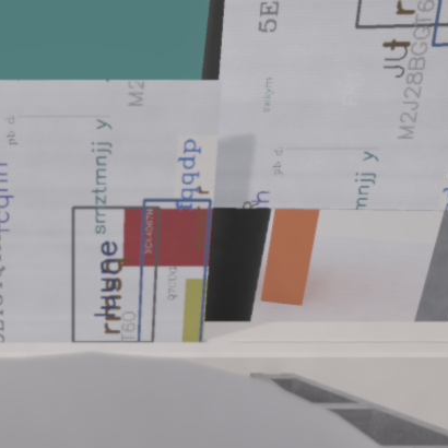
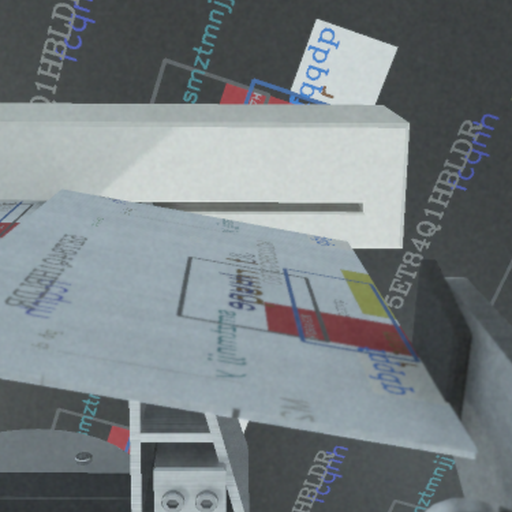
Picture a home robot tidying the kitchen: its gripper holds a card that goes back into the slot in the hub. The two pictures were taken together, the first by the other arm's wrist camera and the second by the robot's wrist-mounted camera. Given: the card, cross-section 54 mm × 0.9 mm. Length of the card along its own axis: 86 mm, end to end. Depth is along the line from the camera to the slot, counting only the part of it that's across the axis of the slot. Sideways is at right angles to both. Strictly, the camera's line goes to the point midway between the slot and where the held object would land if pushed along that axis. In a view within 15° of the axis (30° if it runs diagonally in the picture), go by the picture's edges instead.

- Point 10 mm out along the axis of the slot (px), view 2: [237, 218]
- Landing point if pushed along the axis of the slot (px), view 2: [210, 187]
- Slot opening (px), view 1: [356, 340]
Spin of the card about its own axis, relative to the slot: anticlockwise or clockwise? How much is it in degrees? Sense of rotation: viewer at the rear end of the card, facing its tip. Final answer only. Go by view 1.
Clockwise, 11°
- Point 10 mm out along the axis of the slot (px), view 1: [363, 295]
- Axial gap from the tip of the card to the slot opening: 27.5 mm
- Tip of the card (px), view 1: [339, 209]
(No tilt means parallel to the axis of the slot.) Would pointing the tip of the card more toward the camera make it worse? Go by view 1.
Yes
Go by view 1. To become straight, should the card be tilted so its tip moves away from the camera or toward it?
It should be tilted so its tip moves away from the camera.
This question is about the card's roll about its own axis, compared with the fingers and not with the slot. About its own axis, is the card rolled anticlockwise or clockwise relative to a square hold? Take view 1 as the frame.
Clockwise
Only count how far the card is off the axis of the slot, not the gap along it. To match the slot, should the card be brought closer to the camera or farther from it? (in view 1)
Closer
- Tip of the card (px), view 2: [205, 217]
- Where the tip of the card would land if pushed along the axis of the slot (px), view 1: [322, 335]
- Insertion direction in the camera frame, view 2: [0.00, -0.27, 0.96]
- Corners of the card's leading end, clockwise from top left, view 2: [69, 190], [340, 239], [339, 244], [68, 194]
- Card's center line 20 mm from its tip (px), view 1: [353, 106]
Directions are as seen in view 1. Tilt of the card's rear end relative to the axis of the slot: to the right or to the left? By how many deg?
0°
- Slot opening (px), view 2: [237, 207]
